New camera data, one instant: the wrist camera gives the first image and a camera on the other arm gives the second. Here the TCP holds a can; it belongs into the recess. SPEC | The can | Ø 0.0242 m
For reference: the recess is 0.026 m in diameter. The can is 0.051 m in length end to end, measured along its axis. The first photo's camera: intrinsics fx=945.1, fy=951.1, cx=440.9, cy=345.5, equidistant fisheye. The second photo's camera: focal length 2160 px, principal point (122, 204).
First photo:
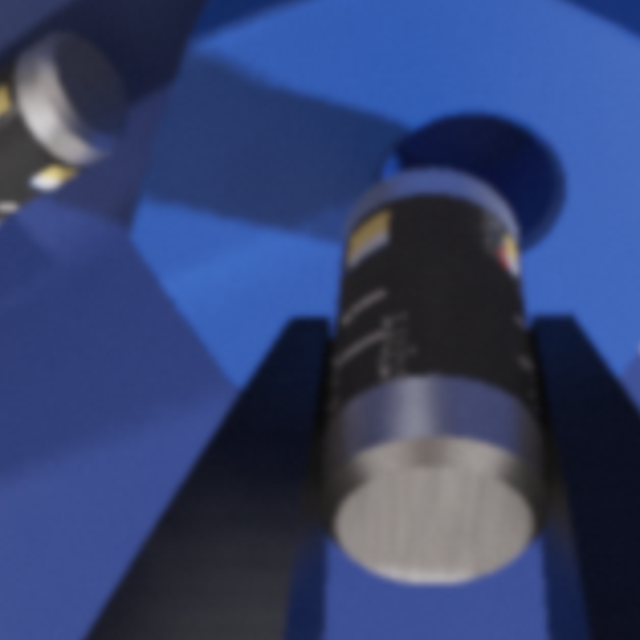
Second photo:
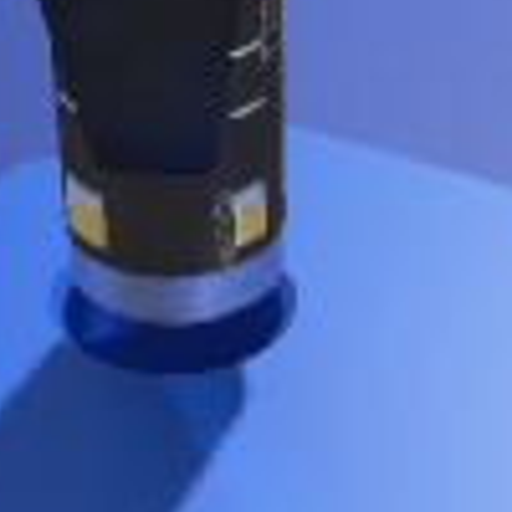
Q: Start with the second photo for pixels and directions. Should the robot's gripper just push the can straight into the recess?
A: No. Move the can 0.07 cm to the left and 0.60 cm further from the camera. Then push it straight in.
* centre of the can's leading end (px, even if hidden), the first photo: (429, 234)
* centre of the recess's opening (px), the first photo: (469, 193)
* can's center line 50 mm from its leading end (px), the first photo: (434, 522)
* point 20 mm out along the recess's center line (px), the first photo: (475, 282)
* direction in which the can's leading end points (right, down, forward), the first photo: [-0.02, -0.68, 0.73]
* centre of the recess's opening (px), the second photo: (172, 298)
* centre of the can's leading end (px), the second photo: (178, 271)
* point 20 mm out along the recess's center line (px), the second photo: (171, 152)
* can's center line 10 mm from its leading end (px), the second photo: (174, 196)
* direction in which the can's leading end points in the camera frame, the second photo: [0.06, 0.84, 0.54]
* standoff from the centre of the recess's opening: 0.80 cm
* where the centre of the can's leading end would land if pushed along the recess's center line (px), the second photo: (178, 329)
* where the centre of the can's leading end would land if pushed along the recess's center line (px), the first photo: (429, 200)

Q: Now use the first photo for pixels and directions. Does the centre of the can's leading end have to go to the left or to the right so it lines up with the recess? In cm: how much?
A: right, 0.60 cm

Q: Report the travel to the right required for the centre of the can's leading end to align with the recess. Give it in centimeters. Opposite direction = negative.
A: 0.60
